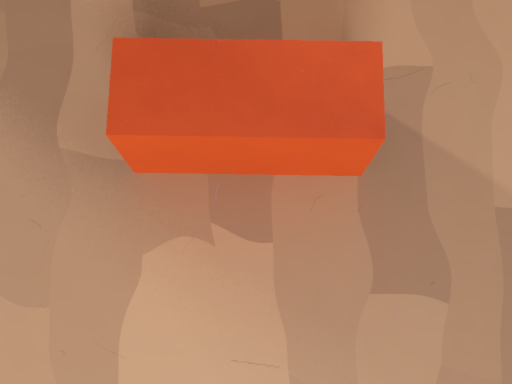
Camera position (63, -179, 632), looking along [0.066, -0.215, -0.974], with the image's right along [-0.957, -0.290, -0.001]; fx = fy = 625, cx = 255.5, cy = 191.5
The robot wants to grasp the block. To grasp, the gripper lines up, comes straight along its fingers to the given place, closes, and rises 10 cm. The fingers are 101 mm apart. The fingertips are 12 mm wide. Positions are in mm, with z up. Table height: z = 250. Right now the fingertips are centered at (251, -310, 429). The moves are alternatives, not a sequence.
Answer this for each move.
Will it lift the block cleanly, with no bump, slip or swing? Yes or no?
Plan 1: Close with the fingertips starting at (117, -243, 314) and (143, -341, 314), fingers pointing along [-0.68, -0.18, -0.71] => Yes
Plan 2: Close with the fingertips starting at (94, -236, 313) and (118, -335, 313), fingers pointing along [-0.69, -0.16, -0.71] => Yes
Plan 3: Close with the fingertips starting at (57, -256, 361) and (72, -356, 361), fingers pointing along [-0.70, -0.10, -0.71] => No
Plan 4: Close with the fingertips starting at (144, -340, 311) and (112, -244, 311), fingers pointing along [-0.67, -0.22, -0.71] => Yes
